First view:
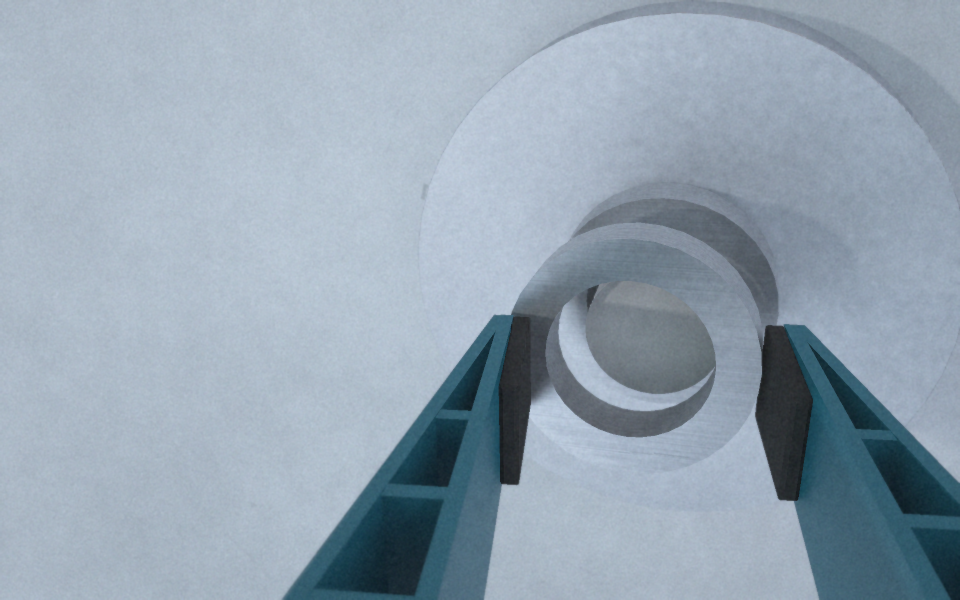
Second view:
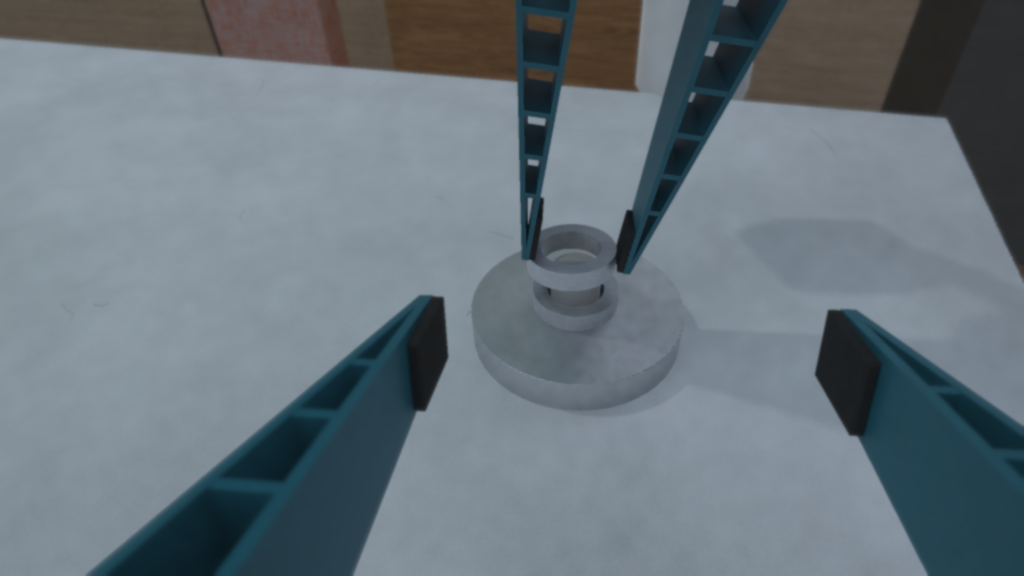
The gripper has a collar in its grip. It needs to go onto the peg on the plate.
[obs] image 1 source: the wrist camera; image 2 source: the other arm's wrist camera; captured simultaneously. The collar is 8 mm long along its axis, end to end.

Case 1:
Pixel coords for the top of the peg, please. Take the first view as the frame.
(653, 333)
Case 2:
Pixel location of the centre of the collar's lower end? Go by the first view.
(637, 338)
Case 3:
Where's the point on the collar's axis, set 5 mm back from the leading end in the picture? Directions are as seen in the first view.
(631, 353)
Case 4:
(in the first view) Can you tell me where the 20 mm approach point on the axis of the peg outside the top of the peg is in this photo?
(633, 408)
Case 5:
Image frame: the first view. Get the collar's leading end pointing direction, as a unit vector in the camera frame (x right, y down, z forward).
[0.30, -0.34, 0.89]
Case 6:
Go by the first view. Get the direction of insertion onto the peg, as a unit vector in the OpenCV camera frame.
[0.28, -0.40, 0.87]
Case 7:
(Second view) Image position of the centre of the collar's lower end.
(571, 265)
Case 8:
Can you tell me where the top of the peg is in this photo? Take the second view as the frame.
(576, 267)
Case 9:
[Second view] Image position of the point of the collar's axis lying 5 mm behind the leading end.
(571, 253)
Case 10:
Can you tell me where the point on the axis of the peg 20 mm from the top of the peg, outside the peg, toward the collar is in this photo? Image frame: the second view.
(577, 223)
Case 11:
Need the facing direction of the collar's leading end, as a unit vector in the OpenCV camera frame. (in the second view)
[0.05, 0.80, 0.60]
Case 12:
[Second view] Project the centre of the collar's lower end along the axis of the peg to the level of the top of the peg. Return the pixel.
(570, 268)
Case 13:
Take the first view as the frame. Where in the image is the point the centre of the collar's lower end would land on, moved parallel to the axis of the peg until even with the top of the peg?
(638, 333)
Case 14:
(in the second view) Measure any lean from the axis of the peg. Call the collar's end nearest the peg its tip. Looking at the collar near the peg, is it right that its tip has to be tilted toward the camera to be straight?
No
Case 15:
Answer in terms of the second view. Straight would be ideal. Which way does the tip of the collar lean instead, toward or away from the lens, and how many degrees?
Toward the lens, 4°
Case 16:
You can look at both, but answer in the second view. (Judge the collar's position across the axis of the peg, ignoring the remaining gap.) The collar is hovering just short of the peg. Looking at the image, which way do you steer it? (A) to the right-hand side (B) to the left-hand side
A
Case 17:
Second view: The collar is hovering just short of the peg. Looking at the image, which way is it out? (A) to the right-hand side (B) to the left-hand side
B
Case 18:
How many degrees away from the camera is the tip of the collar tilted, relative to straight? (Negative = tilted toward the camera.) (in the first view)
3°
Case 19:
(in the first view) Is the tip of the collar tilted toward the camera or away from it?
away
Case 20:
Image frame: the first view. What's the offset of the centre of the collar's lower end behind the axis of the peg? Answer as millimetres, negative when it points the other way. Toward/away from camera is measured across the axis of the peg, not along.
1
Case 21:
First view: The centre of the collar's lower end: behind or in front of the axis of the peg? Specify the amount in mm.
Behind, 1 mm
